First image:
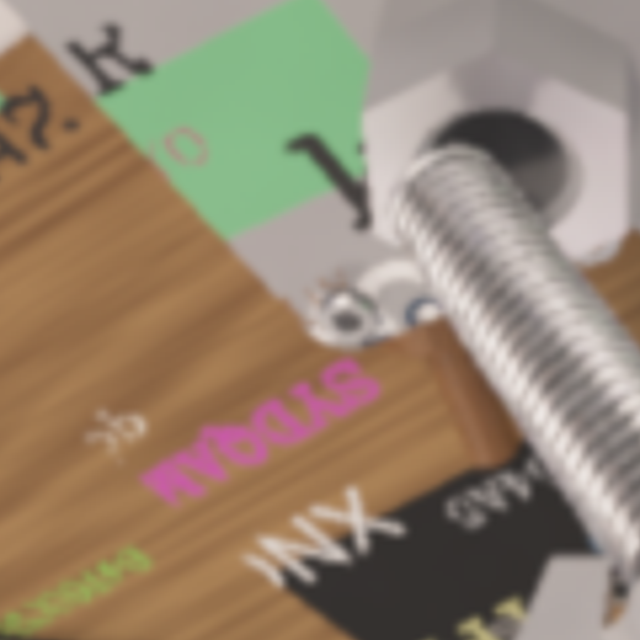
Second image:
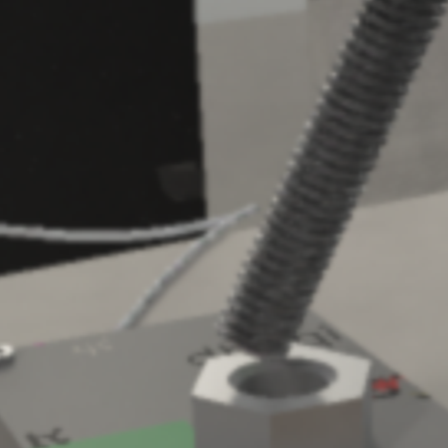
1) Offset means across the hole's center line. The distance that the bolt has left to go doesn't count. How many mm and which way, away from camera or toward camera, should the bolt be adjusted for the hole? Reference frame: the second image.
1.9 mm toward the camera.

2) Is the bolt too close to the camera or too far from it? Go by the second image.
Too far

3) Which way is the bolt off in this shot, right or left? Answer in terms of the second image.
It's off to the left.

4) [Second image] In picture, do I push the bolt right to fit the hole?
Yes

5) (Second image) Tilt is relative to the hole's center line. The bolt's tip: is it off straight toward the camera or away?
Away, by 3.4°.

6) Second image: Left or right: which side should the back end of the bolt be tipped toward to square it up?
Left

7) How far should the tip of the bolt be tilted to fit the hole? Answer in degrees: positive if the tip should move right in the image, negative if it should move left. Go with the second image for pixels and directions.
+25.4°
